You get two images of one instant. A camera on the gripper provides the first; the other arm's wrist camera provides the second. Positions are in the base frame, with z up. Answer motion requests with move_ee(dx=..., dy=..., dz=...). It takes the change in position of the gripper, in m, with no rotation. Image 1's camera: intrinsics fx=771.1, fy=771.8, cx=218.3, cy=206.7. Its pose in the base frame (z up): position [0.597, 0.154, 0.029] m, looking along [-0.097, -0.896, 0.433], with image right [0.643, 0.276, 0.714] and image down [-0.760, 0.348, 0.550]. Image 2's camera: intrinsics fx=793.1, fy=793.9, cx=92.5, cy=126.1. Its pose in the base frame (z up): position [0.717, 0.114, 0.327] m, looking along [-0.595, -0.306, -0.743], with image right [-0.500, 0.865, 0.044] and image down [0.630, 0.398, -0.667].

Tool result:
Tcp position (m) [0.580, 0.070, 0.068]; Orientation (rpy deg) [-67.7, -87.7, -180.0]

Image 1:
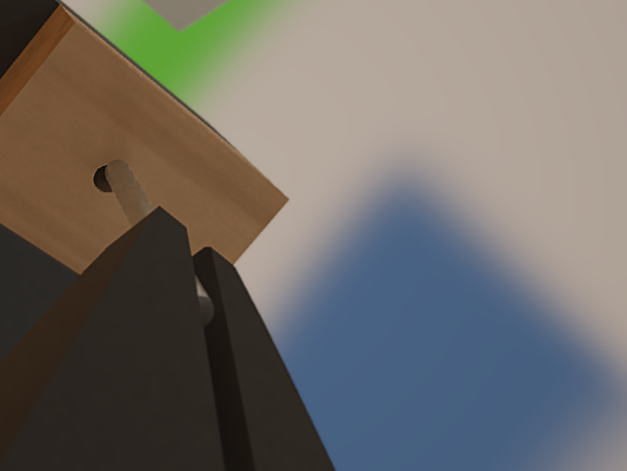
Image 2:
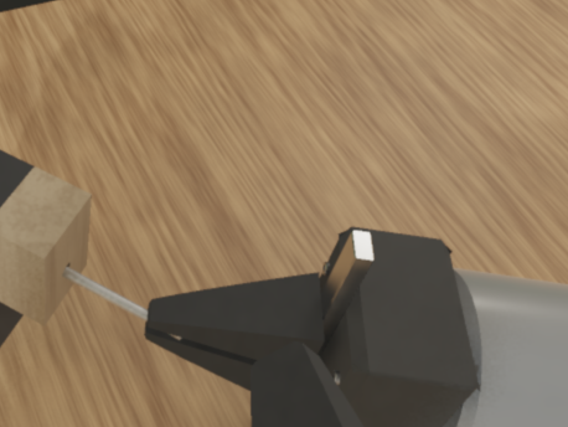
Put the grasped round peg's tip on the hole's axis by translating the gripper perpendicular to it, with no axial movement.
move_ee(dx=-0.002, dy=0.000, dz=0.000)
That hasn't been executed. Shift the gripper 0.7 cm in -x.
move_ee(dx=-0.007, dy=0.000, dz=0.000)
